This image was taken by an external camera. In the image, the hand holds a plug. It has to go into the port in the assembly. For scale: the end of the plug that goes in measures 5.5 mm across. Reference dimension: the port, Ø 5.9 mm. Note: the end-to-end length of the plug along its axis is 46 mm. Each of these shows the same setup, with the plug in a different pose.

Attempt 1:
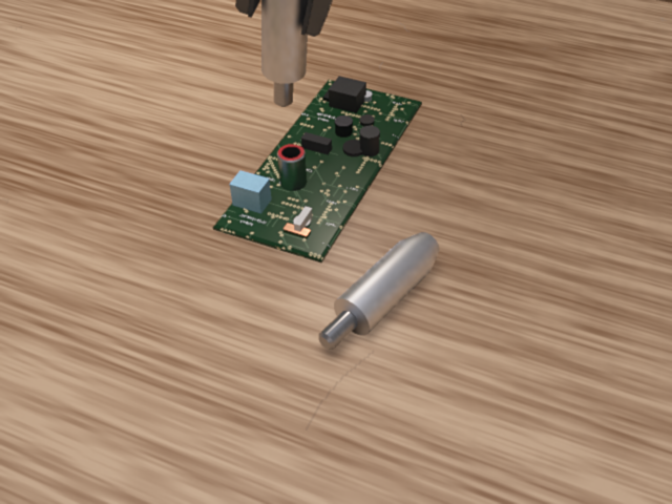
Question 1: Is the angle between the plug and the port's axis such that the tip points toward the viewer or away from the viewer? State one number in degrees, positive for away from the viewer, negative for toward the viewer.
+1.7
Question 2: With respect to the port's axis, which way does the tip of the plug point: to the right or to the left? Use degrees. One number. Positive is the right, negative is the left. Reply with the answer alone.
-5.0
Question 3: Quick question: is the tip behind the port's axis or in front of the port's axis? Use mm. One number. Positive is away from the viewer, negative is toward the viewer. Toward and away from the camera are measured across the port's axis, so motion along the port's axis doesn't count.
-3.9
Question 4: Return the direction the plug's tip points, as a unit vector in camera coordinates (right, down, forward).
[-0.06, 0.68, 0.73]
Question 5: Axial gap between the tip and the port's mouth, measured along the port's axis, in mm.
21.2 mm

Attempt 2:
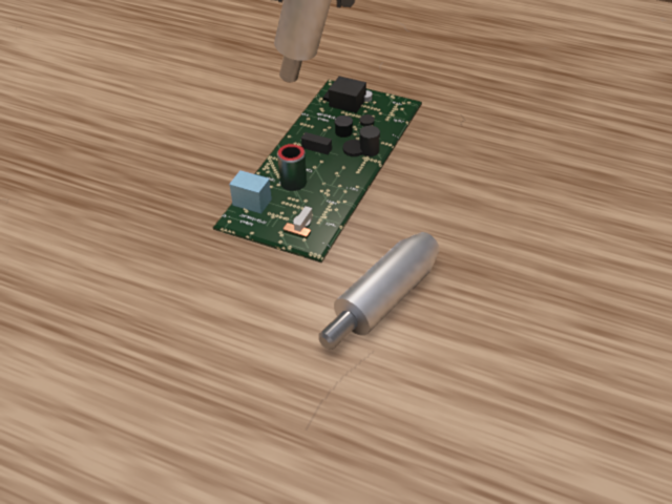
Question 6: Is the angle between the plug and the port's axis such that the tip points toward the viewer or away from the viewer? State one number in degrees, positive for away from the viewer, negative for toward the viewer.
+3.9
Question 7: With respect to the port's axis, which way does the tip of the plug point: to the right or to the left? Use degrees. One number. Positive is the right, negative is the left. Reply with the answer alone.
-15.1
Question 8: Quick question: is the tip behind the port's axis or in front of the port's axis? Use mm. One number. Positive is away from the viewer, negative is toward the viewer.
+2.9
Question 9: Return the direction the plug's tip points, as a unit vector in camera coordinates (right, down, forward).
[-0.24, 0.64, 0.73]
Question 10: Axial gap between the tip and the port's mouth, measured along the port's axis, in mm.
24.6 mm

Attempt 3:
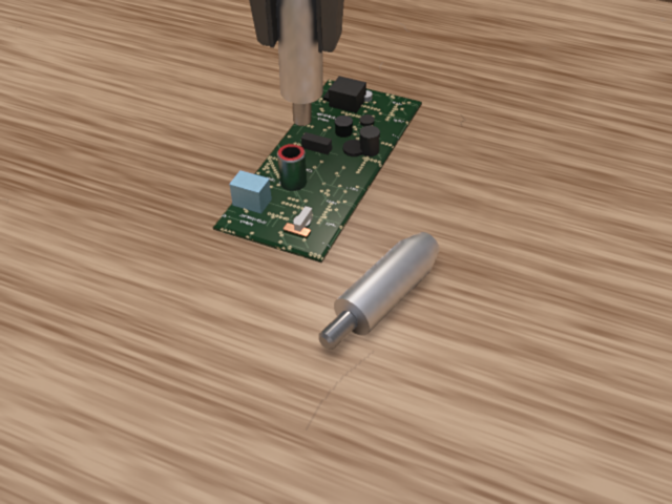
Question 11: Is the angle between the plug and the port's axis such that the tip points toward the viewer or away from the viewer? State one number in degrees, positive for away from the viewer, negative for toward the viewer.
+0.6
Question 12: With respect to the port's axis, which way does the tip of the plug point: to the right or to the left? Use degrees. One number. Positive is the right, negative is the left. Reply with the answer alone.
-2.1
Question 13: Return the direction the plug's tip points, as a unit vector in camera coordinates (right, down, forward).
[-0.01, 0.69, 0.72]
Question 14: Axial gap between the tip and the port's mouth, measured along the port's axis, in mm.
11.2 mm

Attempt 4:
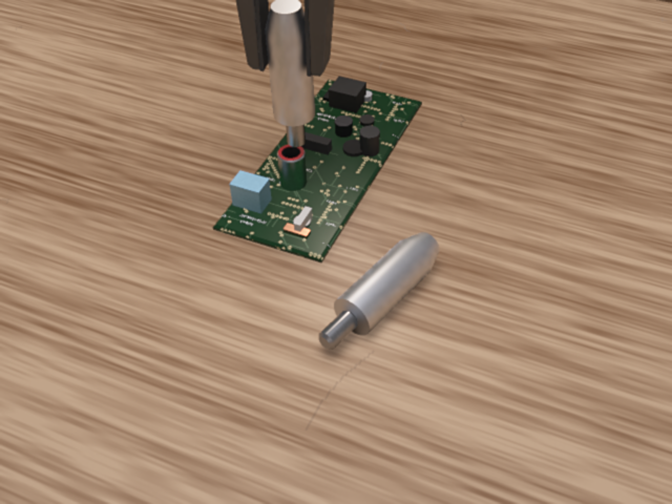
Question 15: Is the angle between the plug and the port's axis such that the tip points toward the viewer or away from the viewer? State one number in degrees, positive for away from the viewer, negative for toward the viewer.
+0.2
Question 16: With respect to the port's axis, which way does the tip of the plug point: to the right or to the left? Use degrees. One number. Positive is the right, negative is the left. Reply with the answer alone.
+0.1
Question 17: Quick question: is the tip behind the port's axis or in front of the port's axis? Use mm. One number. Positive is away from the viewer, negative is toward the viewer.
-0.6
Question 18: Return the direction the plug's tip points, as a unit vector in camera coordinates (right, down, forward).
[0.03, 0.69, 0.72]
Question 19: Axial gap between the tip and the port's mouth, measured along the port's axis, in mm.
3.8 mm

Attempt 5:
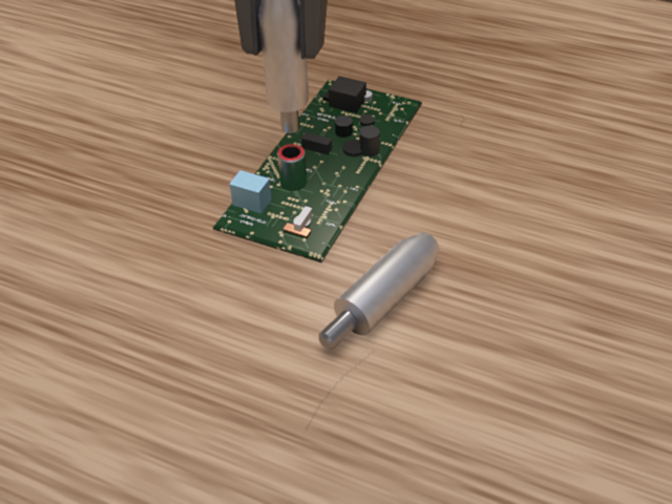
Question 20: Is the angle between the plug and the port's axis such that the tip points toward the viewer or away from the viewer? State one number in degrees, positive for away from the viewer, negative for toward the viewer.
0.0
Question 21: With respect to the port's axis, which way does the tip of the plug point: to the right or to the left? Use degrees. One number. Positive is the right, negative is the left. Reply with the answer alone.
0.0
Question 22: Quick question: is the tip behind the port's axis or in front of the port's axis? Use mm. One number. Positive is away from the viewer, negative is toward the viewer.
+3.1
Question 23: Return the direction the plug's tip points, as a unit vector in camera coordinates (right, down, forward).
[0.03, 0.70, 0.72]
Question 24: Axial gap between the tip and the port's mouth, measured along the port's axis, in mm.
6.2 mm

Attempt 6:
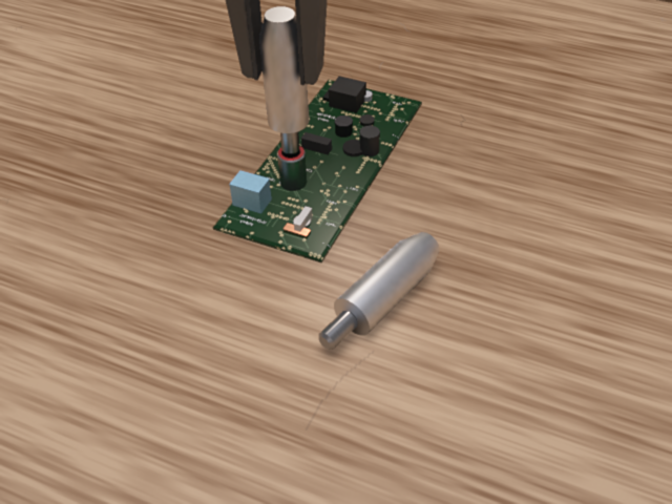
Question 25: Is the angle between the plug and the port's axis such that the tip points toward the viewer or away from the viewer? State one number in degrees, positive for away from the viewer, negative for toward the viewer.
0.0
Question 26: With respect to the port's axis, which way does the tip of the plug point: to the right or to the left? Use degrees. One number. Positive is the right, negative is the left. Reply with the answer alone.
0.0
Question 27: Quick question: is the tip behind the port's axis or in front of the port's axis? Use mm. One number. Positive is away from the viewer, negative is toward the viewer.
0.0
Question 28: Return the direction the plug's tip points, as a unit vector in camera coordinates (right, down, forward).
[0.03, 0.70, 0.72]
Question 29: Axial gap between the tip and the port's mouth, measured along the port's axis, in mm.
1.0 mm

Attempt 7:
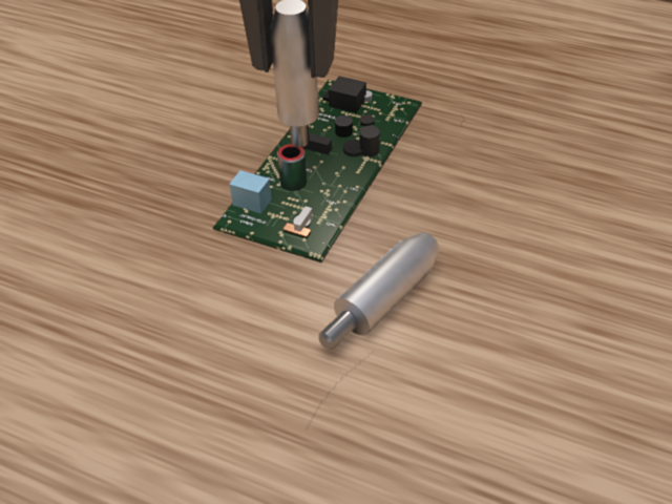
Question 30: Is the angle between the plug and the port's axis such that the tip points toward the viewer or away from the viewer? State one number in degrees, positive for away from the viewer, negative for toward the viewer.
0.0
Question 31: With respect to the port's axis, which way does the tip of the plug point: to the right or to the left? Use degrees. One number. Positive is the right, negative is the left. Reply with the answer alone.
0.0
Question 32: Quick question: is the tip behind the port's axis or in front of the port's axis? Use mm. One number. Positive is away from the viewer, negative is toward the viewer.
+0.9
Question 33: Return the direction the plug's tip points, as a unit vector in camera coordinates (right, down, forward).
[0.03, 0.70, 0.72]
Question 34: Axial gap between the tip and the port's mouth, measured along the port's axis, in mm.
2.5 mm

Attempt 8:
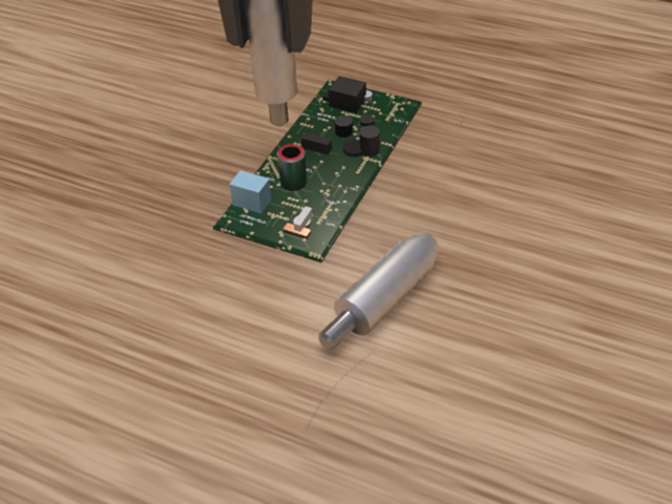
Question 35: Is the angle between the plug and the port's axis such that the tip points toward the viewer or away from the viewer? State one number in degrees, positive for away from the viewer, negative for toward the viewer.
0.0
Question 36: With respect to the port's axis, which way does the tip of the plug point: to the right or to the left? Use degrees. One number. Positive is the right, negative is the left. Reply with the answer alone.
+0.4
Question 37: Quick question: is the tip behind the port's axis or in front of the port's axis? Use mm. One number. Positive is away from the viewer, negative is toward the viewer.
+0.9
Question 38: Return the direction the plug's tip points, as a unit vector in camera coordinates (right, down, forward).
[0.03, 0.69, 0.72]
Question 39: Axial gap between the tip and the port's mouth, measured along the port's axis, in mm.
10.8 mm
